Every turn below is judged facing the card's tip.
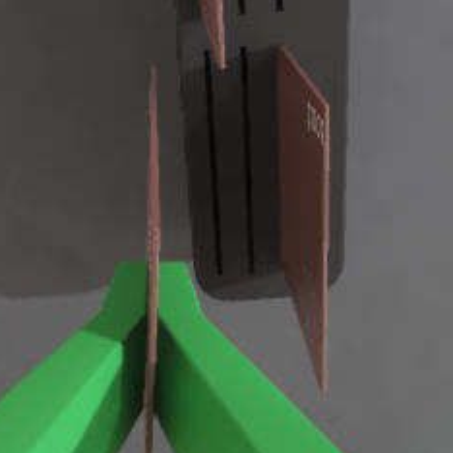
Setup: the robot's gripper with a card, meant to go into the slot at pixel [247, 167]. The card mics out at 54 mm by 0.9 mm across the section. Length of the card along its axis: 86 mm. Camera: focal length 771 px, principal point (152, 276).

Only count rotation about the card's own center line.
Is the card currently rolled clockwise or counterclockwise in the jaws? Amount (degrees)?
0°
